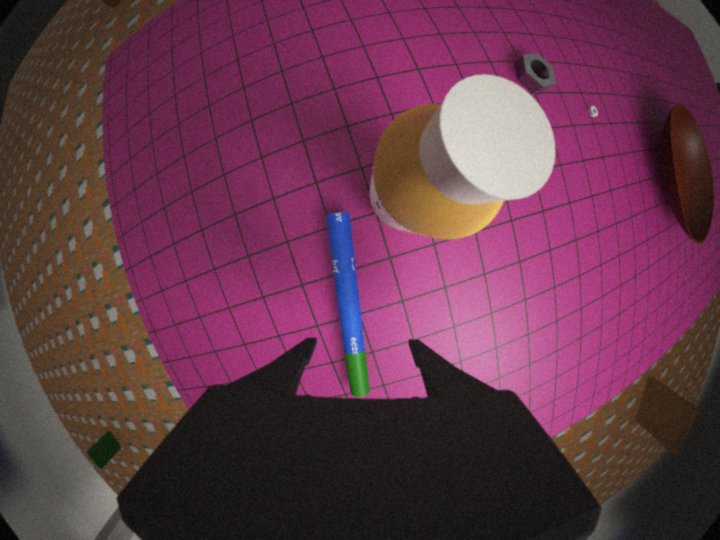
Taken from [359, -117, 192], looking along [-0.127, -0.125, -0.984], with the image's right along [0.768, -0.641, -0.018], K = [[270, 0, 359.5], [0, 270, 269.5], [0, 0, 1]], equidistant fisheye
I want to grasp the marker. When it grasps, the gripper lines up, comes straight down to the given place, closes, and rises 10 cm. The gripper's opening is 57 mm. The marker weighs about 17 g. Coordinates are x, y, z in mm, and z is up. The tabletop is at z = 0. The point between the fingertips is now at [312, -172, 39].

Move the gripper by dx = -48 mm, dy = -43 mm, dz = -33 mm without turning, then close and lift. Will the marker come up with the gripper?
No.

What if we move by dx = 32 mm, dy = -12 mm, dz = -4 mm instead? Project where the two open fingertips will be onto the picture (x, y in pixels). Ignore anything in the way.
[368, 321] and [456, 321]

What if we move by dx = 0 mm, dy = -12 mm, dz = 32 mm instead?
[322, 380] and [429, 381]

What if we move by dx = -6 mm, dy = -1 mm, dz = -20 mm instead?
[316, 333] and [398, 335]

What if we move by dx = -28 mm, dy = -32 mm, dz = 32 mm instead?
[312, 424] and [409, 426]

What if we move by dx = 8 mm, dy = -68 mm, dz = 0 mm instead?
[392, 400] and [470, 395]

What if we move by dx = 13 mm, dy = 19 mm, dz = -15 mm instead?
[315, 298] and [403, 300]

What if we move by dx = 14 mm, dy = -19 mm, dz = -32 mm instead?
[355, 329] and [431, 329]

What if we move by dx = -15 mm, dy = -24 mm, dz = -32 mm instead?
[330, 355] and [404, 356]
